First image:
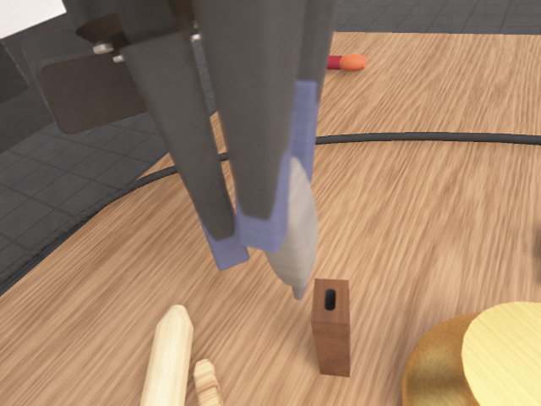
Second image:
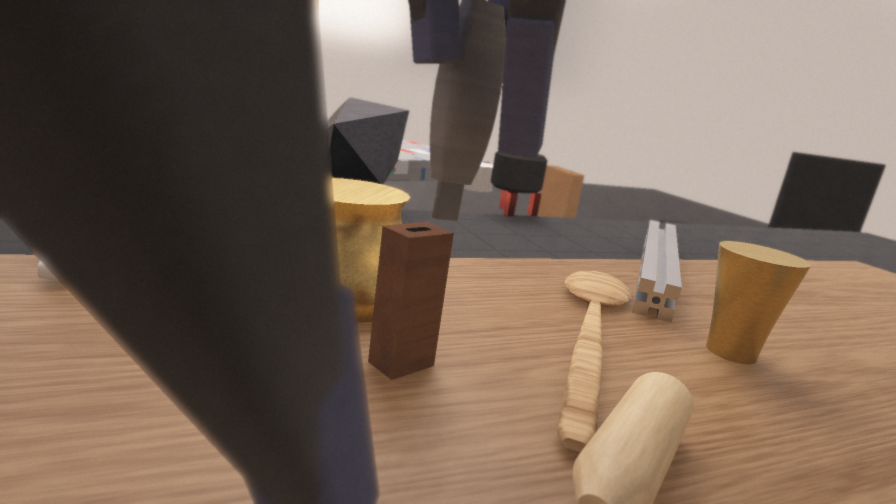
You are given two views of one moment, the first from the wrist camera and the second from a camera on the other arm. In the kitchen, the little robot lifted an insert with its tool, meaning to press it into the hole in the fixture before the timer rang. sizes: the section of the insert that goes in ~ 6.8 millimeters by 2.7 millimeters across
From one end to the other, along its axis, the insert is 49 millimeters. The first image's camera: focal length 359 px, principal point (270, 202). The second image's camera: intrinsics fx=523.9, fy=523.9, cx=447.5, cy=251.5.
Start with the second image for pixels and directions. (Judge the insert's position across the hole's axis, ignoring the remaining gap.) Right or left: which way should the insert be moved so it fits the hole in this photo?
left
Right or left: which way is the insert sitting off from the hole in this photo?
right
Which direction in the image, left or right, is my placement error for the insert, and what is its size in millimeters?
Right, 6.1 mm
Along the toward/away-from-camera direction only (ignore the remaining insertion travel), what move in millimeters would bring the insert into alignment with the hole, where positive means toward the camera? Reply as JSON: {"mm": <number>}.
{"mm": -5.7}
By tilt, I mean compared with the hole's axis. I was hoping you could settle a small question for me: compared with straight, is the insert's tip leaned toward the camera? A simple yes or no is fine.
Yes
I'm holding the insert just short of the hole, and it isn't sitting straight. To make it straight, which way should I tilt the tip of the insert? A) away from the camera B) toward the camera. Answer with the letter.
A
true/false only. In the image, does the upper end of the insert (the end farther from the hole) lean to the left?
false
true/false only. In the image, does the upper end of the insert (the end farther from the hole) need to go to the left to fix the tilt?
true
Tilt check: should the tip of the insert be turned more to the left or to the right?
right
